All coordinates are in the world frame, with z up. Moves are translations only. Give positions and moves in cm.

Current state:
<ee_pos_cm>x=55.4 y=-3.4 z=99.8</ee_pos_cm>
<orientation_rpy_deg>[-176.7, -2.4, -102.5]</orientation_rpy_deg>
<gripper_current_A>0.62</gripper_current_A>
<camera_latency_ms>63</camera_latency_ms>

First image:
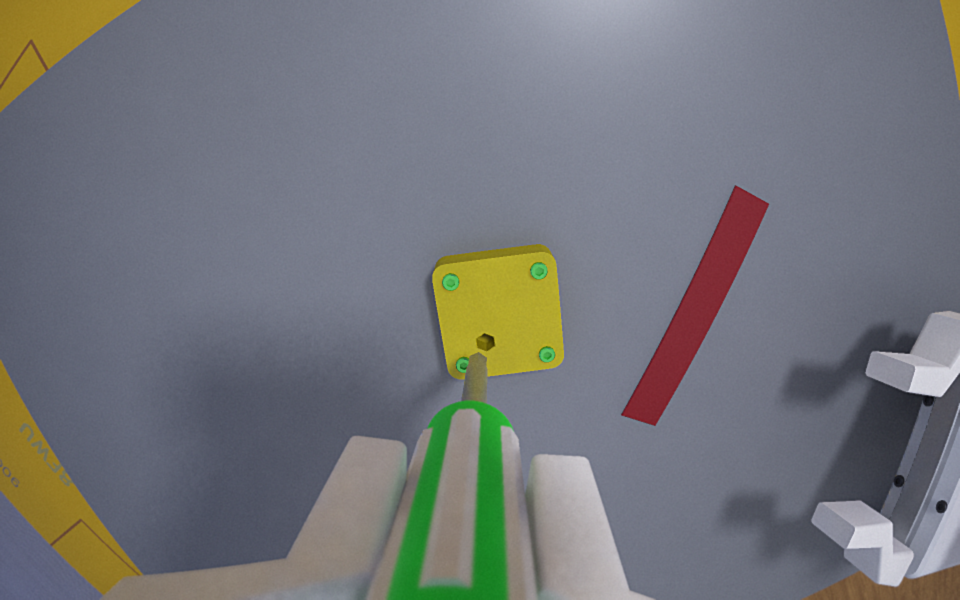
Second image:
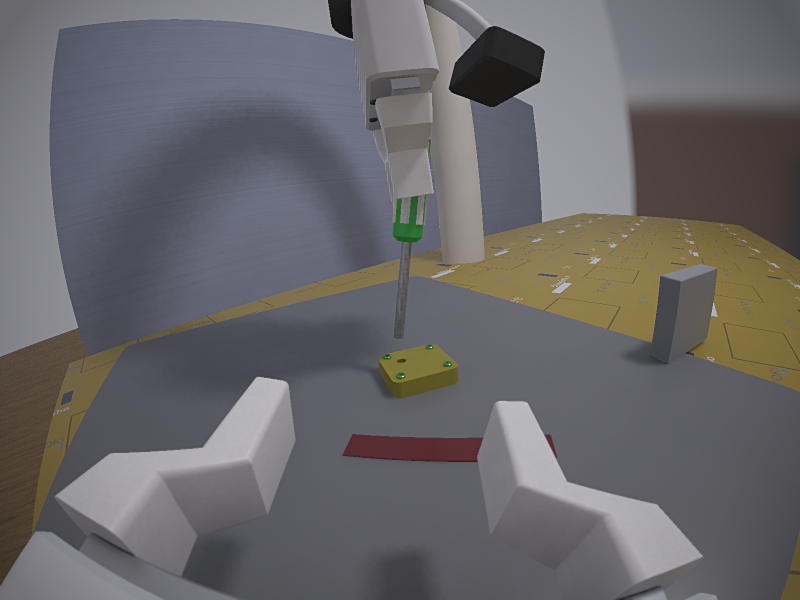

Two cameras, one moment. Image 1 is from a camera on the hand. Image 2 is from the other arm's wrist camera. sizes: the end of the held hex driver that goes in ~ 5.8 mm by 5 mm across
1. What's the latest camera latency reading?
63 ms

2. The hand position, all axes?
x=55.4 y=-3.4 z=99.8
